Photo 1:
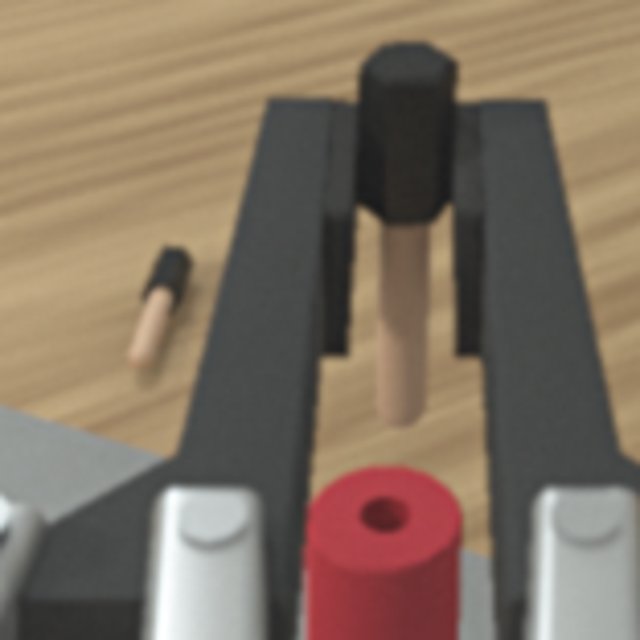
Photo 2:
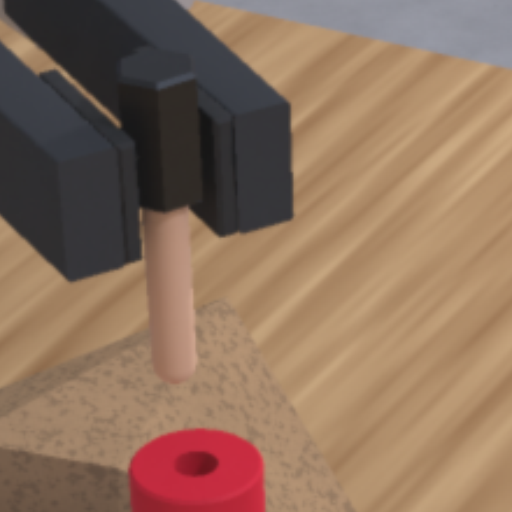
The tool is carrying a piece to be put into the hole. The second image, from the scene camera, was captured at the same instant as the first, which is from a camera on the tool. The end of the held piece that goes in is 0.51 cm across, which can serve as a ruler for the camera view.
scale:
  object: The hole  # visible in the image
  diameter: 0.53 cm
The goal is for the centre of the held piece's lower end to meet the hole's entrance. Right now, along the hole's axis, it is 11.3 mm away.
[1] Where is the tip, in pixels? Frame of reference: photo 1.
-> (401, 423)
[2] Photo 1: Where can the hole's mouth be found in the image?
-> (385, 514)
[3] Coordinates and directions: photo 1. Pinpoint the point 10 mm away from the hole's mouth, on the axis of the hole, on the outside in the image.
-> (386, 426)
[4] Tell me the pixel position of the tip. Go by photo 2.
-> (175, 380)
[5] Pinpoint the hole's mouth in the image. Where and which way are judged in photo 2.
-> (195, 463)
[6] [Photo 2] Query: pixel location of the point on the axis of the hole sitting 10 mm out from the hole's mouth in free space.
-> (191, 390)
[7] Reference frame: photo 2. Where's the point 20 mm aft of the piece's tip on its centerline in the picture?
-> (165, 224)
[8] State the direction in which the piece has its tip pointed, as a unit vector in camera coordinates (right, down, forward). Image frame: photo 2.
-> [0.04, 0.80, 0.59]
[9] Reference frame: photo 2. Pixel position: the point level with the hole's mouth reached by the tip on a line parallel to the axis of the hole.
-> (180, 462)
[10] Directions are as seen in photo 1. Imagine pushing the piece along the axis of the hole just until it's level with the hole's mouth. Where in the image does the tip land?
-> (399, 522)
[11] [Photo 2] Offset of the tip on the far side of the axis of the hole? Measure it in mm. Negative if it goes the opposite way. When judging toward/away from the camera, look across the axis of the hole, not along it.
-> 0.4
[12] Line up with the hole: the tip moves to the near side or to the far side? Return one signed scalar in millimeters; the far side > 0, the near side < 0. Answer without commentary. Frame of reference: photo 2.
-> -0.4
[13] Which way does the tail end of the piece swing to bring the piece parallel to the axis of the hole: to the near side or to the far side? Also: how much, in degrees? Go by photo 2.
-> 0 degrees
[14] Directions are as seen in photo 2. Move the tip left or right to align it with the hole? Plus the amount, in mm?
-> 1.8 mm right
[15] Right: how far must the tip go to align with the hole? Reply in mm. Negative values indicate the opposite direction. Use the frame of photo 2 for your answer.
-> 1.8
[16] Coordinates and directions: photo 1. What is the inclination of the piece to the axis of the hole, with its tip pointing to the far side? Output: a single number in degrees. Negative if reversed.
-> 0
